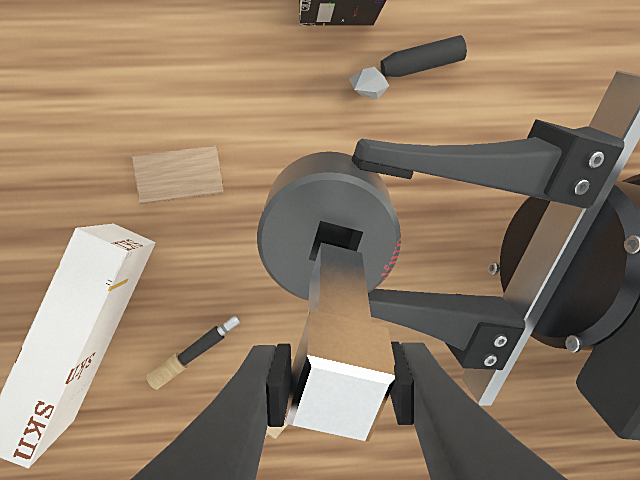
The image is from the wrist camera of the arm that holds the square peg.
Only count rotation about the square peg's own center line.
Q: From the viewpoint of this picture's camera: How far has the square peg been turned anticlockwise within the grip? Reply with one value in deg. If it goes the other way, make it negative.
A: -17
